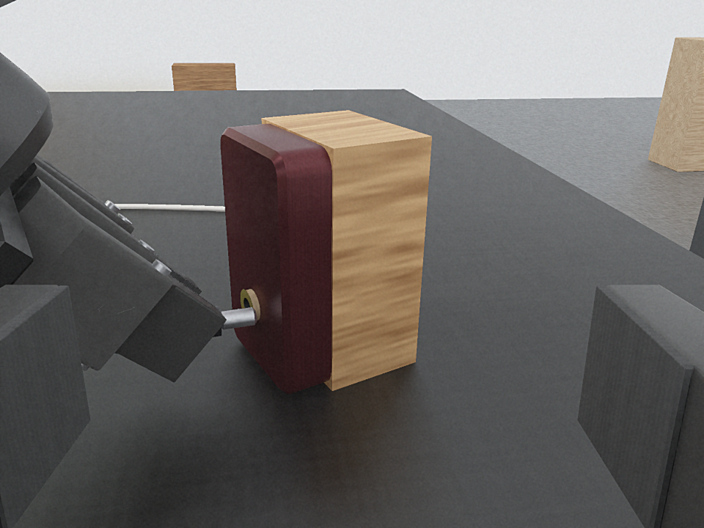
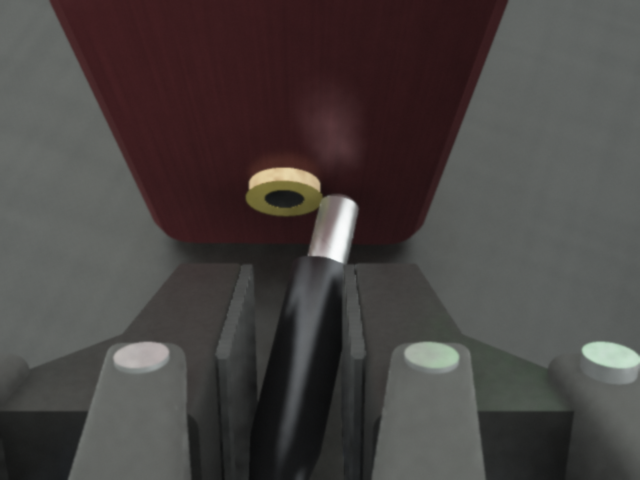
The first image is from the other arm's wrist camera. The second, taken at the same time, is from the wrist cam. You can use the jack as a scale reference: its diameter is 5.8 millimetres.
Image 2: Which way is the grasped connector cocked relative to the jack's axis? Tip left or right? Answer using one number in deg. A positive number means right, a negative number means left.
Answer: 12
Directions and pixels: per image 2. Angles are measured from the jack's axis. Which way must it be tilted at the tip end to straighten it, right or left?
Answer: left
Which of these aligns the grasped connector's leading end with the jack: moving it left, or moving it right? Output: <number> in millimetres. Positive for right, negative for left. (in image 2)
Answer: -8
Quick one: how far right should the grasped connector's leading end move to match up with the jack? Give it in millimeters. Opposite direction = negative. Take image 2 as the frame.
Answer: -8
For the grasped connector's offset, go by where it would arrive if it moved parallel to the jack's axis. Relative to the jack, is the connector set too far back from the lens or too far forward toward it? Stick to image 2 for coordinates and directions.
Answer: Too far forward toward the lens, 1 mm.
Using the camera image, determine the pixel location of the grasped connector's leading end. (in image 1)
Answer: (255, 315)
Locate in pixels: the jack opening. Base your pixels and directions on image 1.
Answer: (247, 306)
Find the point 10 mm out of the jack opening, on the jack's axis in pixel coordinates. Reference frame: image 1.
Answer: (217, 314)
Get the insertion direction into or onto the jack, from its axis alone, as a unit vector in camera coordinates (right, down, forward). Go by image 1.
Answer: [0.85, -0.20, 0.48]
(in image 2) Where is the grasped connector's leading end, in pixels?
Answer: (340, 200)
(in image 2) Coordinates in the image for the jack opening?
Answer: (284, 198)
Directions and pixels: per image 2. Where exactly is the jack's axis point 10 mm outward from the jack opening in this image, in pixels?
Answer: (282, 263)
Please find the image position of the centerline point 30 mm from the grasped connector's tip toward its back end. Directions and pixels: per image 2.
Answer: (293, 407)
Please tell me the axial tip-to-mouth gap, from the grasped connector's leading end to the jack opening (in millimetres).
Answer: 1 mm
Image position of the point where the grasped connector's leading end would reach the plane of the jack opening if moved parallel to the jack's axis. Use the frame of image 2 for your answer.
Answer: (340, 197)
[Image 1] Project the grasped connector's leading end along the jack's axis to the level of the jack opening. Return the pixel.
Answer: (257, 315)
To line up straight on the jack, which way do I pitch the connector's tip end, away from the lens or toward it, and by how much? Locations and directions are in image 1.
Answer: Away from the lens, 10°
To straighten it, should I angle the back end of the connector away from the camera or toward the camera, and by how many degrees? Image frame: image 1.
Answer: Toward the camera, 10 degrees
